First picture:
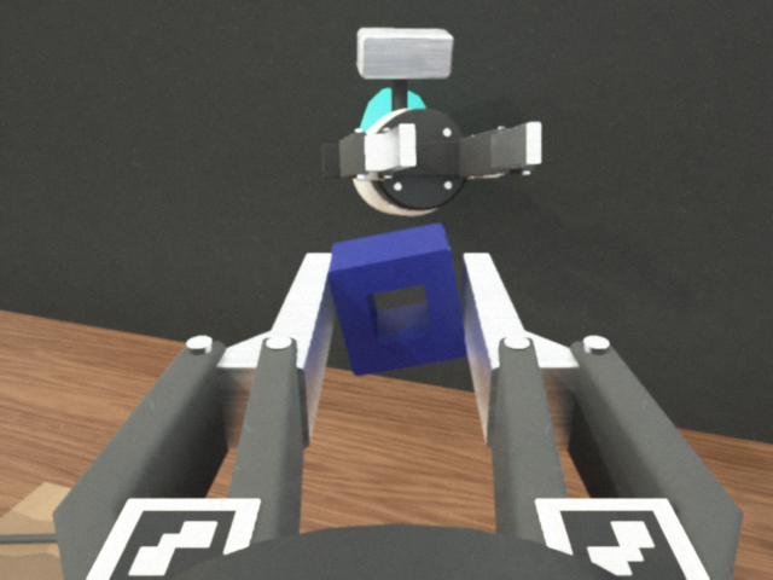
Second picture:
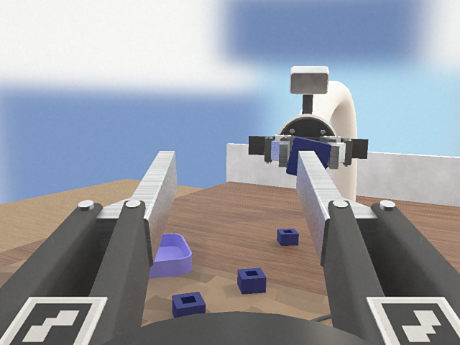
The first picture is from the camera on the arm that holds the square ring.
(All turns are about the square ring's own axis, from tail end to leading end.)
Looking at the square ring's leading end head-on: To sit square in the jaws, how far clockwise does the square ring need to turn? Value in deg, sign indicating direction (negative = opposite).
-11
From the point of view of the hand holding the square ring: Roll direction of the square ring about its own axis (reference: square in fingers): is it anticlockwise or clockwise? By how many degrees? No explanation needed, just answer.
11° anticlockwise
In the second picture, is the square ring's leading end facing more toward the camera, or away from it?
toward
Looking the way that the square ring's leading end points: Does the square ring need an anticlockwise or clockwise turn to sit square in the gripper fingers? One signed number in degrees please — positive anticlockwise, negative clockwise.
-11
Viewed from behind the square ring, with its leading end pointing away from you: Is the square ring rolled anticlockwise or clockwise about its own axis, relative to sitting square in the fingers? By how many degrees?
11° anticlockwise
